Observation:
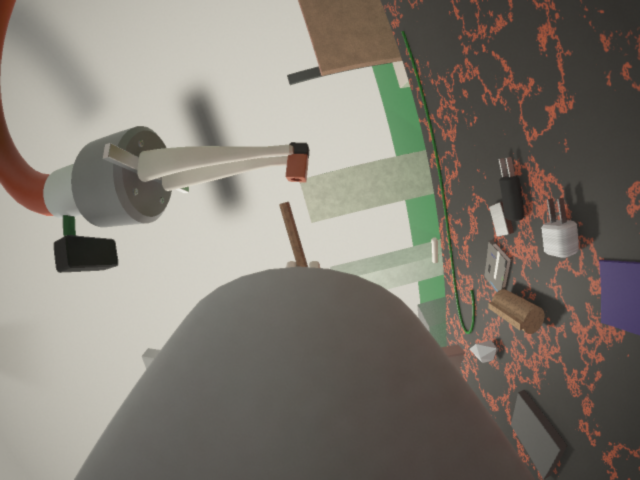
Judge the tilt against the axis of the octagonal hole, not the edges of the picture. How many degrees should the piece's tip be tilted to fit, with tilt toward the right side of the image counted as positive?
21.8°

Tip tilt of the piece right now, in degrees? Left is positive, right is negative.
+21.8°

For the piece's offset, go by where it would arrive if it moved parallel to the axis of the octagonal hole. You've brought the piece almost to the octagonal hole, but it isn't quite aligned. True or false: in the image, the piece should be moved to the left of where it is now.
False

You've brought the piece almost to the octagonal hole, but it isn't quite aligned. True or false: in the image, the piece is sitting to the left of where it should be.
True
